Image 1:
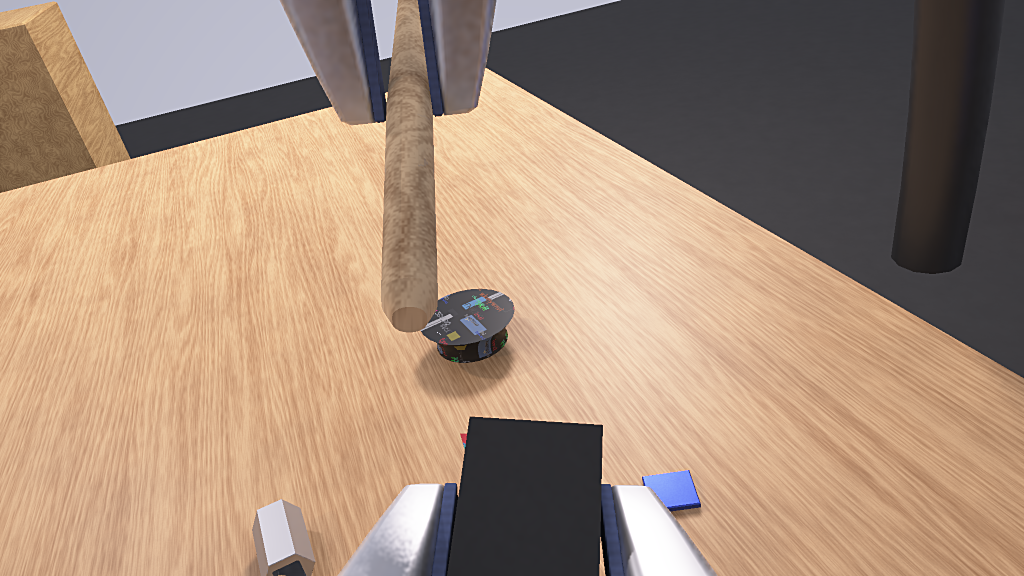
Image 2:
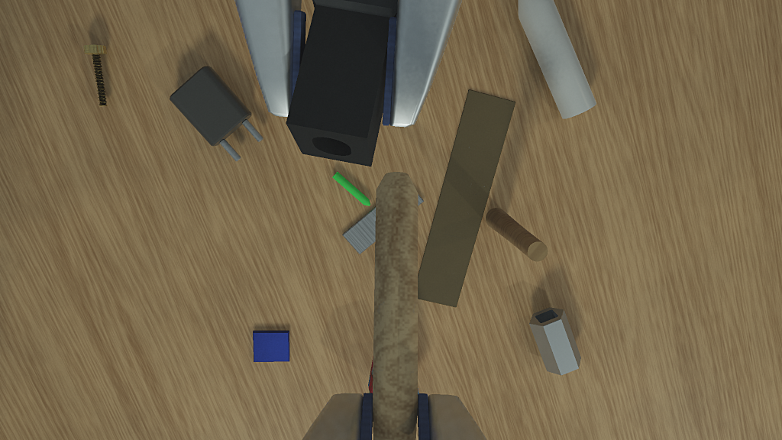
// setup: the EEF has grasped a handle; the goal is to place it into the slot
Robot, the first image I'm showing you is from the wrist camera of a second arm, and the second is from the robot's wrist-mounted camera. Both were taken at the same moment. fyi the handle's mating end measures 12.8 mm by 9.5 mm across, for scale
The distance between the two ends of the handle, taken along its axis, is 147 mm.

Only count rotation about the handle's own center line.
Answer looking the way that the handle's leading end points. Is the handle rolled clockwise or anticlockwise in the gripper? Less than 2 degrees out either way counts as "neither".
Anticlockwise
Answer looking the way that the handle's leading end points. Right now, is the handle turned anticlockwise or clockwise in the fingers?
Anticlockwise
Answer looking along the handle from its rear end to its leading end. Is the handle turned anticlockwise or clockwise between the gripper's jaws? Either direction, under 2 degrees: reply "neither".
Anticlockwise
